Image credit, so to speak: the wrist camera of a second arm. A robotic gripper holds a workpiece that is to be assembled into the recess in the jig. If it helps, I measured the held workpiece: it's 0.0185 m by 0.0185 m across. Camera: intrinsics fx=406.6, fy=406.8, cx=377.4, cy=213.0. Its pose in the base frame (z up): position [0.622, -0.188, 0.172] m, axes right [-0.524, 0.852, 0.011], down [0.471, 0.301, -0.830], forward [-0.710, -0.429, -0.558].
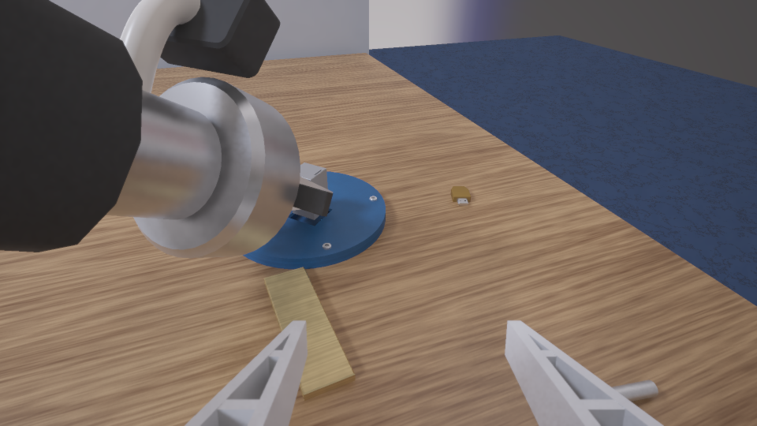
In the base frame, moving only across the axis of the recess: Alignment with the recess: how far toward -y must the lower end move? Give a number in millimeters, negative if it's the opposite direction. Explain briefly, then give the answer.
Move to the right ≈ -0.9 mm, along [-0.67, 0.74, 0.00]
Move away from the viewer ≈ -1.1 mm, along [-0.74, -0.67, 0.00]
y: -0.9 × 0.74 + -1.1 × -0.67 = 0.1 mm
Answer: -0.1

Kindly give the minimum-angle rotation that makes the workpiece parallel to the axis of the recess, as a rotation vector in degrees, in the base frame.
[0, 0, 0]

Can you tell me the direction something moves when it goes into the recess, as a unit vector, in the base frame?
[0.00, 0.00, -1.00]

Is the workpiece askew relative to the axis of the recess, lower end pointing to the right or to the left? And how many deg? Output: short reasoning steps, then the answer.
Lower end at [311, 210]
30 mm back along its center line: [307, 173]
If it were straight, that would be at [307, 173]
The difference has a component of 0.0 px to the left
At about 1.5 px/mm, that's 0.0 / 1.5 = 0.0 mm
Its back end leans asin(0.0 / 30) = 0° that way
Answer: 0 degrees

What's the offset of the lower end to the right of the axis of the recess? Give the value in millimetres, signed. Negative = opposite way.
+0.9

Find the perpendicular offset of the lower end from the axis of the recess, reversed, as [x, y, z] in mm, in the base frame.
[1.5, 0.1, 0.0]
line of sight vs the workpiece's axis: 57 degrees
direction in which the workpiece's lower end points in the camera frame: [-0.01, 0.83, 0.56]
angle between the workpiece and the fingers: 55 degrees
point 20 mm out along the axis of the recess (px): [307, 189]
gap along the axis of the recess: 1.5 mm
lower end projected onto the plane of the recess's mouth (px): [311, 212]
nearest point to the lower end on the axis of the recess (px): [309, 211]
